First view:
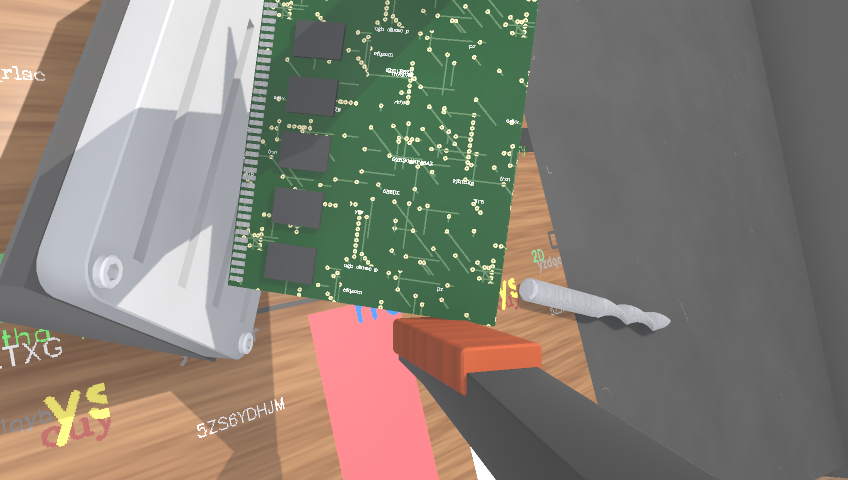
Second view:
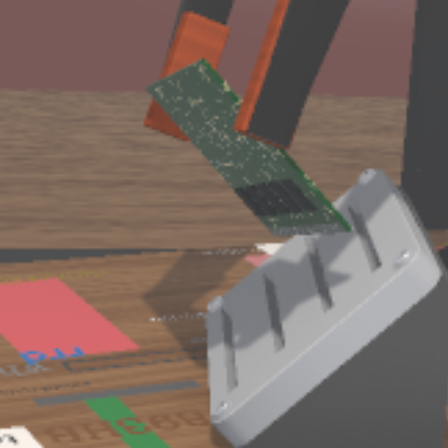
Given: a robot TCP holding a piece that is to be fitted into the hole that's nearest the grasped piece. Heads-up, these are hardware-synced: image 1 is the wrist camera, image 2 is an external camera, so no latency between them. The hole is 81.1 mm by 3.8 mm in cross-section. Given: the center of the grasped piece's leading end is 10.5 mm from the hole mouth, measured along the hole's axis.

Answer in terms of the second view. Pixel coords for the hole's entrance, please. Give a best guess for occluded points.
(317, 269)

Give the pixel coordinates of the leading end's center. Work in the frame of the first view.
(248, 132)

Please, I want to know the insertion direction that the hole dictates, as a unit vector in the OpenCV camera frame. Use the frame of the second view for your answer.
[0.66, 0.74, 0.13]

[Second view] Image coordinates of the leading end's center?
(311, 233)

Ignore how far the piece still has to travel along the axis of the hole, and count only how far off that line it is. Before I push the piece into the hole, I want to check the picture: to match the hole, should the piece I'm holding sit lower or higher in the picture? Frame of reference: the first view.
lower

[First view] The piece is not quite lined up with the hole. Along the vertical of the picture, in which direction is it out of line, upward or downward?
Upward

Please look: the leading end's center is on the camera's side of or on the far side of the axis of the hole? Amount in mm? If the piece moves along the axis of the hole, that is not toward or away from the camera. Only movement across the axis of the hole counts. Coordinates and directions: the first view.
camera's side, 5.5 mm

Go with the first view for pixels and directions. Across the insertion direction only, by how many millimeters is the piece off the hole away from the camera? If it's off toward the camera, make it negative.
-5.5 mm

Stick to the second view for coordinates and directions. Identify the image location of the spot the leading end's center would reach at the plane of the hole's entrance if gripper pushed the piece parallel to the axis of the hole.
(332, 256)

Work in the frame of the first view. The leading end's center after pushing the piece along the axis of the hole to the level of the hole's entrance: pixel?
(209, 130)

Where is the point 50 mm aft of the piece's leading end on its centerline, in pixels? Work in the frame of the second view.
(210, 117)

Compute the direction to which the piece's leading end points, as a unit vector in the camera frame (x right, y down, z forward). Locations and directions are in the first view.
[-0.98, -0.13, 0.15]

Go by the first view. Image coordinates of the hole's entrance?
(220, 142)

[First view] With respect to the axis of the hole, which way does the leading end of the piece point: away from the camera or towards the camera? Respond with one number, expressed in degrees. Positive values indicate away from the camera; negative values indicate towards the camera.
+2

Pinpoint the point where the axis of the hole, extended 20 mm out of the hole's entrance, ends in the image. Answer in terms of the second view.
(277, 224)

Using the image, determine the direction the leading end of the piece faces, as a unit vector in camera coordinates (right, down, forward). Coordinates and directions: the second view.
[0.66, 0.75, 0.06]

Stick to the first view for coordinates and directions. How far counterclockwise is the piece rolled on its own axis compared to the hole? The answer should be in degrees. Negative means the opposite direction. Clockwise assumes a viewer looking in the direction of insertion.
+21

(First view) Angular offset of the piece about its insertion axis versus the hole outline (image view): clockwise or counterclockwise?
counterclockwise

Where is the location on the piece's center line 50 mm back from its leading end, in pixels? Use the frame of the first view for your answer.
(440, 154)

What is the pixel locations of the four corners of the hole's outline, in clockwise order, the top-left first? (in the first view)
(249, 17), (254, 27), (185, 289), (177, 284)

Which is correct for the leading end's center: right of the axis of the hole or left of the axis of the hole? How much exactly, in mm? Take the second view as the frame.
right, 6.2 mm

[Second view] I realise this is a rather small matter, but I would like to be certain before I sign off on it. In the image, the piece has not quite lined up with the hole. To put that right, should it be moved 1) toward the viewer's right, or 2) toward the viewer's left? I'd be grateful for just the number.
2
